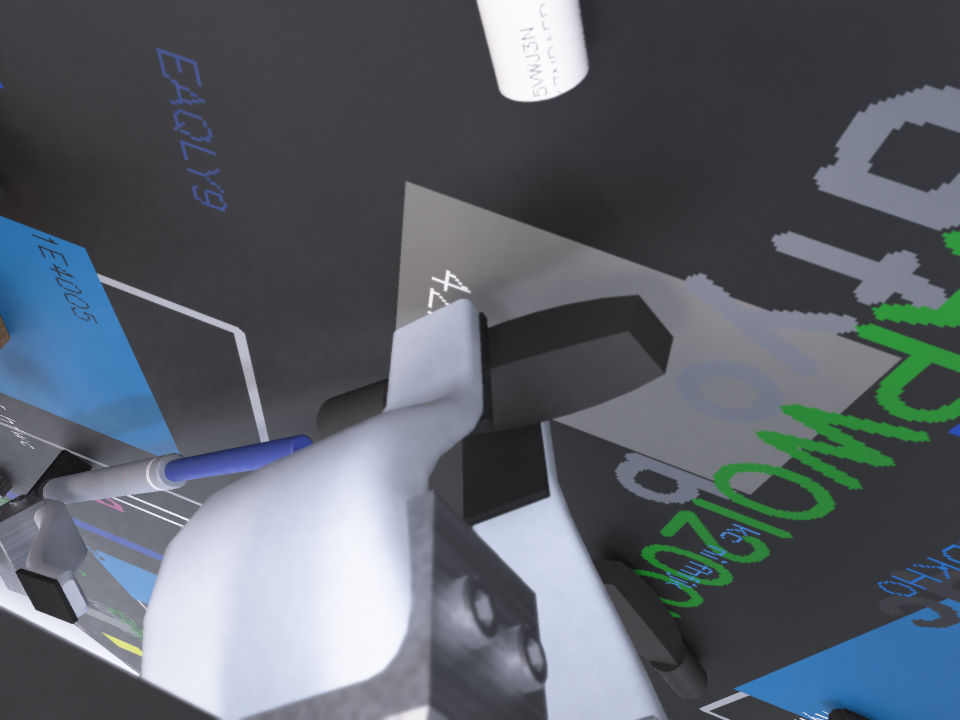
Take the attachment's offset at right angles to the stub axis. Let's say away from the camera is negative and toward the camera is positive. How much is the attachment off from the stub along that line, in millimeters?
+7 mm
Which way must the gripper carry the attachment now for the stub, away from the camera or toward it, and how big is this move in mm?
Away from the camera, 7 mm.
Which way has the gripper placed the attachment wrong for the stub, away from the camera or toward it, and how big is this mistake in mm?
Toward the camera, 7 mm.
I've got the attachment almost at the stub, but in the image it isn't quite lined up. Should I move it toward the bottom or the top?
bottom
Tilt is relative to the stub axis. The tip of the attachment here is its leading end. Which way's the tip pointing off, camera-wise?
Away from the camera.
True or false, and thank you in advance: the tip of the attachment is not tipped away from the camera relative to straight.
False
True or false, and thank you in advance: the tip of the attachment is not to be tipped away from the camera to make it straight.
True
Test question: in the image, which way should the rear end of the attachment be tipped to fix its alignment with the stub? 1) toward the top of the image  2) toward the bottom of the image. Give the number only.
2
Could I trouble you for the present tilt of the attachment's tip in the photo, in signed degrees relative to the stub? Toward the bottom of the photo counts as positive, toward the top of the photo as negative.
+3°
